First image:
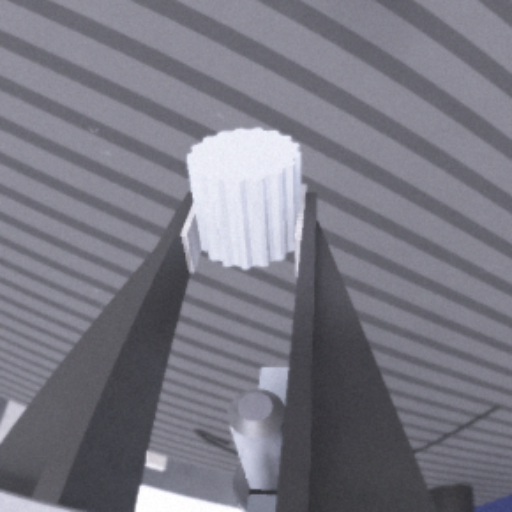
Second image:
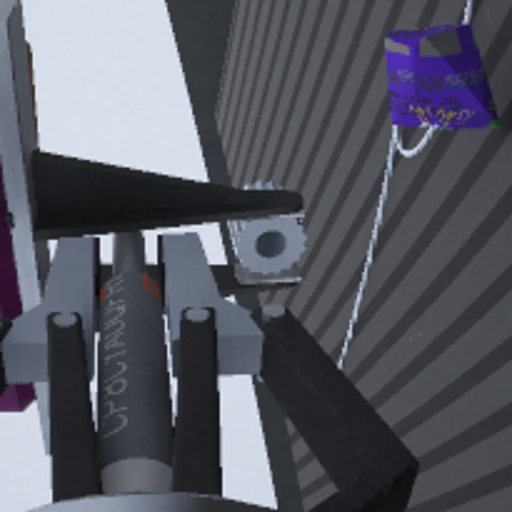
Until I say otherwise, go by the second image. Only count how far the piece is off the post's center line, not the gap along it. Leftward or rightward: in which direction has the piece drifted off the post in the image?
Rightward

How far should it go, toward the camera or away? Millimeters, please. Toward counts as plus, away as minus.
+11 mm

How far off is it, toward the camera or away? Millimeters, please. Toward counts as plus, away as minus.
-11 mm
